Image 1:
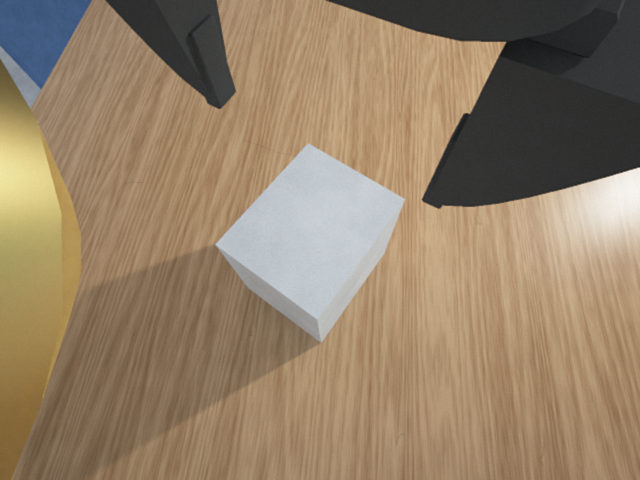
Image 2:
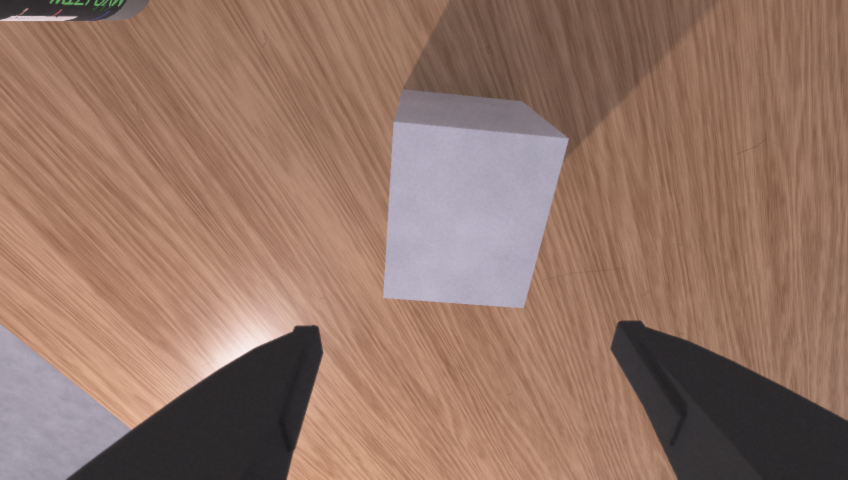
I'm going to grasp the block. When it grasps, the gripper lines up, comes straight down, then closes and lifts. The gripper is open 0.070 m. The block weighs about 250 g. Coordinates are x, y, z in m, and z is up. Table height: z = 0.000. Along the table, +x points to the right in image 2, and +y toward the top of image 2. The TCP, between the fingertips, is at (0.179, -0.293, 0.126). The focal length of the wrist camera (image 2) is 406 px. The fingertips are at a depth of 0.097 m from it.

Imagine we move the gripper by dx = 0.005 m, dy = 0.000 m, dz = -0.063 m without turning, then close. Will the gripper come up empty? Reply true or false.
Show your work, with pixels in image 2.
Open fingertips: (370, 222) and (556, 219)
Their height above the table: 0.063 m
Way in: clear.
The fingers overlap it by 0.006 m from their tips.
Width at the pads: 0.057 m
Once gripped, the pads press on it about 5° from head-on.
Weight: about 250 g
Center of mass: (458, 191), 0.001 m horizontally from the middle of where it's gripped
The pads can hold that.
Answer: false

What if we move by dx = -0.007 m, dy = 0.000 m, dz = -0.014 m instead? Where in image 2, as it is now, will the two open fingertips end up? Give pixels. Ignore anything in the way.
(305, 301) and (563, 297)

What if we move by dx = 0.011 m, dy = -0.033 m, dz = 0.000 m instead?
(374, 428) and (625, 424)

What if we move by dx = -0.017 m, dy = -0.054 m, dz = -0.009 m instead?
(296, 446) and (512, 442)

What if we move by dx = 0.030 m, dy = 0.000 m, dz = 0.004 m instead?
(449, 351) and (752, 347)
